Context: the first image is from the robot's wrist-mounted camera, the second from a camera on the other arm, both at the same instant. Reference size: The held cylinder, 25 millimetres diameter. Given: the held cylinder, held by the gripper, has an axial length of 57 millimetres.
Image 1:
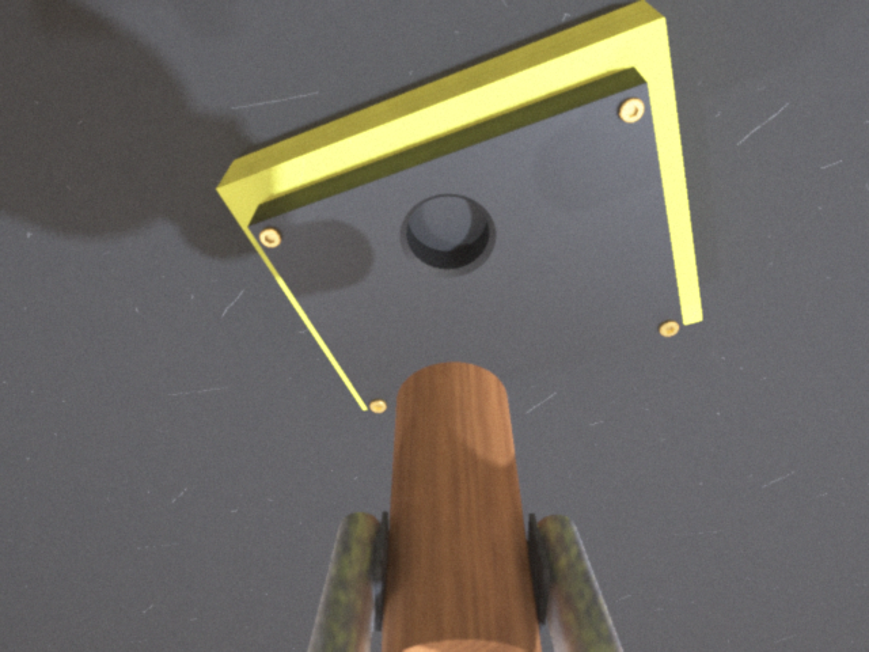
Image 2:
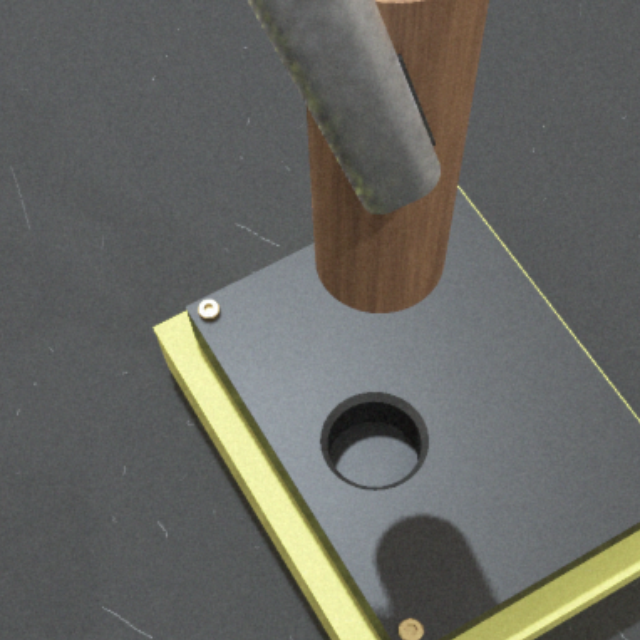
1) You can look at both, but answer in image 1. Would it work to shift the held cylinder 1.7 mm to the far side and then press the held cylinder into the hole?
Yes. It's already straight, so go ahead.
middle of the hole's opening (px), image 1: (447, 237)
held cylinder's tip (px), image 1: (451, 402)
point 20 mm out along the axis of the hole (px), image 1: (448, 272)
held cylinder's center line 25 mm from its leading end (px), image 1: (455, 496)
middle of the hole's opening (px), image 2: (374, 440)
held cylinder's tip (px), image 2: (379, 258)
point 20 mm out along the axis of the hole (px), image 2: (377, 403)
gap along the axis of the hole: 74.5 mm
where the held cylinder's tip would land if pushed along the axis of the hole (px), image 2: (368, 441)
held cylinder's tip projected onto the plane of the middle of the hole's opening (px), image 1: (448, 233)
